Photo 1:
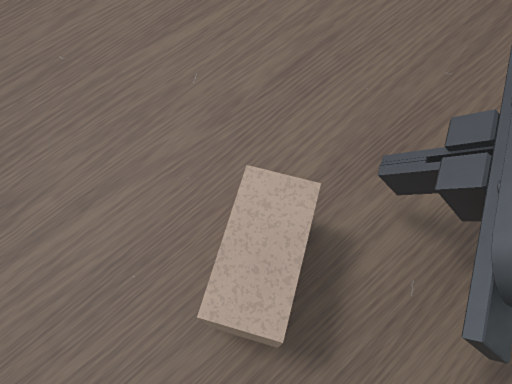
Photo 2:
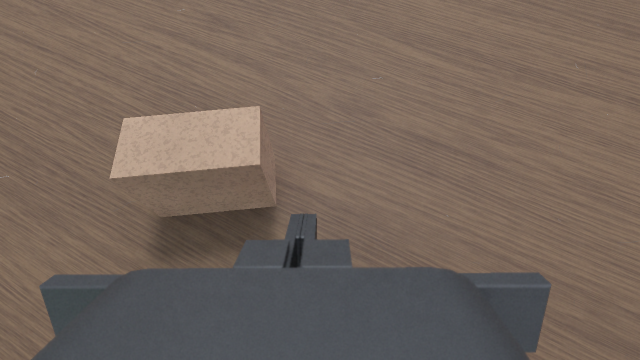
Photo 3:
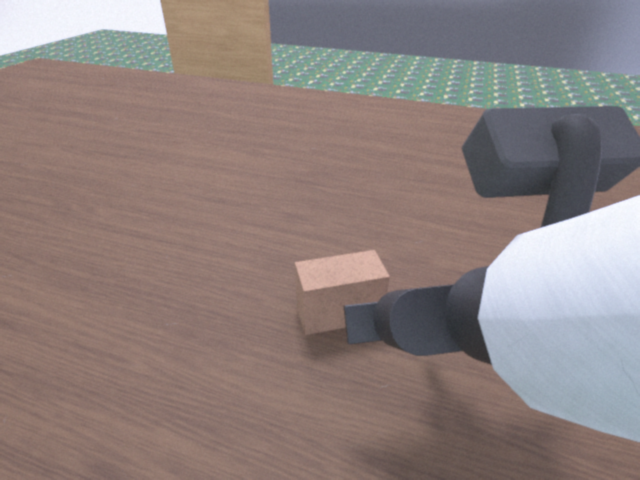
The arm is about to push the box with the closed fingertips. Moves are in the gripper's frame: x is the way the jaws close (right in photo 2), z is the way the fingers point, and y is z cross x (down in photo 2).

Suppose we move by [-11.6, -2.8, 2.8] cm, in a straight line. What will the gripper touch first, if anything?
The box

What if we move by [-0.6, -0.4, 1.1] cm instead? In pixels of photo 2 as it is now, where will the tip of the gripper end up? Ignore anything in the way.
[293, 212]

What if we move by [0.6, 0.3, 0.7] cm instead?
[318, 230]

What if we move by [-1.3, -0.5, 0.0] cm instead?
[273, 221]
